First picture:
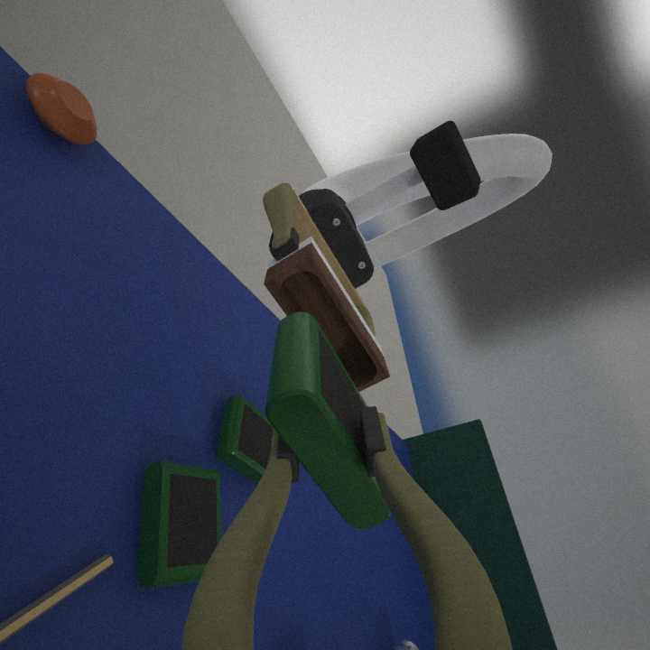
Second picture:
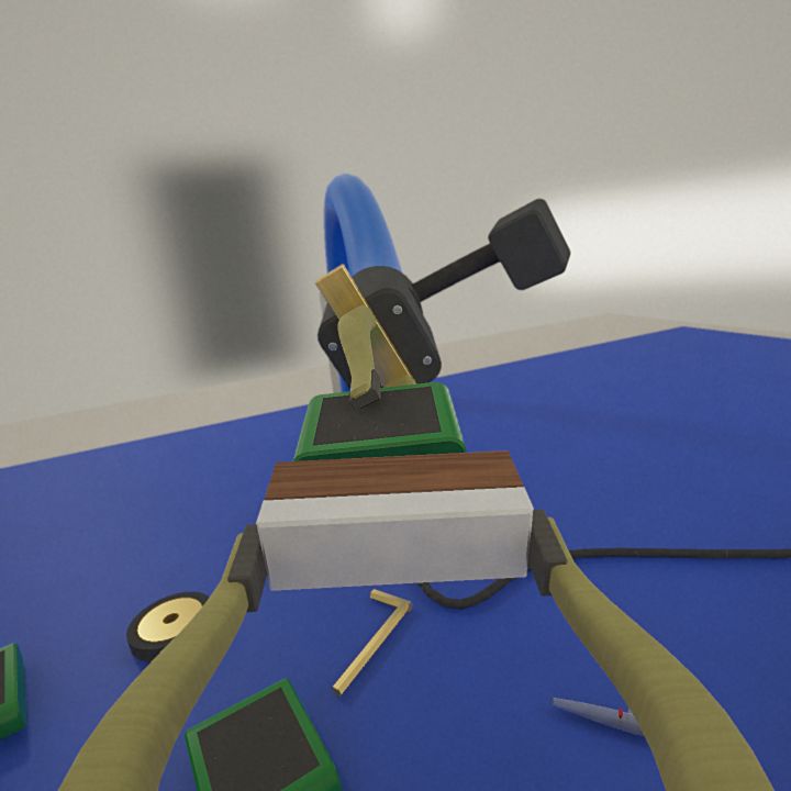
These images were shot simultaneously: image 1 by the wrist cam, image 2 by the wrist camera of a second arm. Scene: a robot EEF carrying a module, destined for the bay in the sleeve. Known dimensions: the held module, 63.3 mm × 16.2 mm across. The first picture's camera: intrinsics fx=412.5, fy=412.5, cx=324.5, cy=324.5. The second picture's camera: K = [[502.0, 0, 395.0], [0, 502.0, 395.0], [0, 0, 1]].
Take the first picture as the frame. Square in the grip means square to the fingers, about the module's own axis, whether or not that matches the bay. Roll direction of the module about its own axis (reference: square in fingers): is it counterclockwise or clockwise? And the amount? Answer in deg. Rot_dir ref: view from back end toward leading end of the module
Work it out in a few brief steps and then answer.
Across its leading end, its midline runs from (312, 381) to (342, 368)
Square in the fingers, that would run from (310, 376) to (344, 373)
So it's rolled about 24° counterclockwise
So: Counterclockwise, 24°
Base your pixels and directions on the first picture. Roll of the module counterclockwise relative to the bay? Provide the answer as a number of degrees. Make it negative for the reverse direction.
-4
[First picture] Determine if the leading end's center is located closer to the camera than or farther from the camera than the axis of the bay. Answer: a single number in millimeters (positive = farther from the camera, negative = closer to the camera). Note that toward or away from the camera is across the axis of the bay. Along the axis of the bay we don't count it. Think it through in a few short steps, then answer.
The first picture: leading end at (327, 375), bay at (331, 333)
The second picture: leading end at (379, 465), bay at (393, 487)
Let g be the gap along the axis, d the offset away from the first picture's camera, and s the offset to the right in the first picture
s ≈ -3.2 mm
In the first picture it looks 16.6 mm out along the axis: 0.49 g + 0.87 d + 0.02 s = 16.6
In the second picture it looks 8.2 mm out along the axis: 0.59 g - 0.36 d + 0.72 s = 8.2
Solving: g = 21.9 mm, d = 6.8 mm
So: 6.8
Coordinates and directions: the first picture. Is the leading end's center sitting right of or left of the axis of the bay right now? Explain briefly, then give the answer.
Leading end at (327, 375), bay at (331, 333)
Gap along the axis ≈ 21.8 mm
Pushed straight in, it lands at (325, 347)
Its miss has a component of 7.0 px left
Scale that way ≈ 2.21 px/mm
Offset = 7.0 / 2.21 = 3.2 mm
So: Left
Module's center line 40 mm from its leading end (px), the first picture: (332, 446)
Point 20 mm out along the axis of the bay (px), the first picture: (333, 357)
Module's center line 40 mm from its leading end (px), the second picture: (379, 413)
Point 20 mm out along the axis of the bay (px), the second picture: (392, 453)
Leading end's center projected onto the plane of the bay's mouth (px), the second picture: (379, 503)
